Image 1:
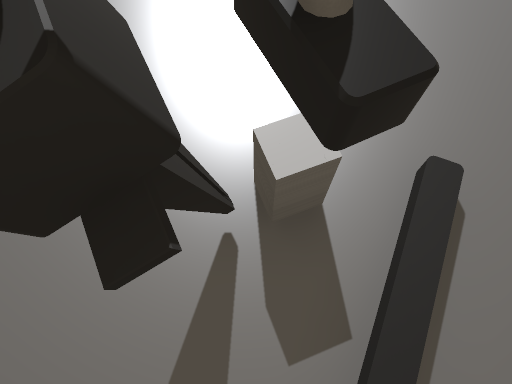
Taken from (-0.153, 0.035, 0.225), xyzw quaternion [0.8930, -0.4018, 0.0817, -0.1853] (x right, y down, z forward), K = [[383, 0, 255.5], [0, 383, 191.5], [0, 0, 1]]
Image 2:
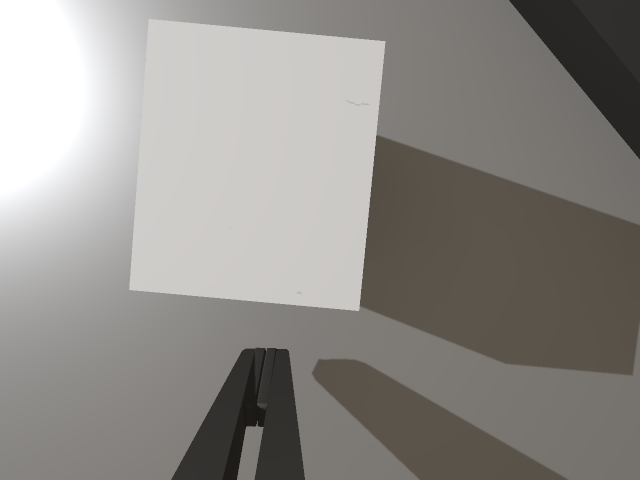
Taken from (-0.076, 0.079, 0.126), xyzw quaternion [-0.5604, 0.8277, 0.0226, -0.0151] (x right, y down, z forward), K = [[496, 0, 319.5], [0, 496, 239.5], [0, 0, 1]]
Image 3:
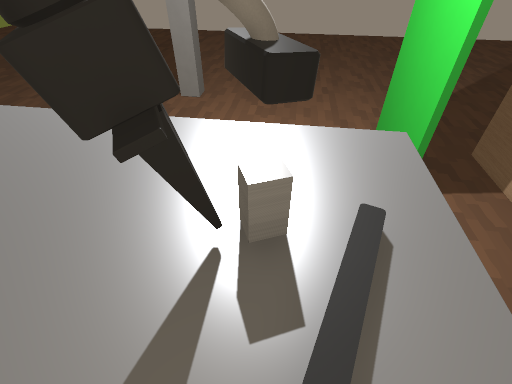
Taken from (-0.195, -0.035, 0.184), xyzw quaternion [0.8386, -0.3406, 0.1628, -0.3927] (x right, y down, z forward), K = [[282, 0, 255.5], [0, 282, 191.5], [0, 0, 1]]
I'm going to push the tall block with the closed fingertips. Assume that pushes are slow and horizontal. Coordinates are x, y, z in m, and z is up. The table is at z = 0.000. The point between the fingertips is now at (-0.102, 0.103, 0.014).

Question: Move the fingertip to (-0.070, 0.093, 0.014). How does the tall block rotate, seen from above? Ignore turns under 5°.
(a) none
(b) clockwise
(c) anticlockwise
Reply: b
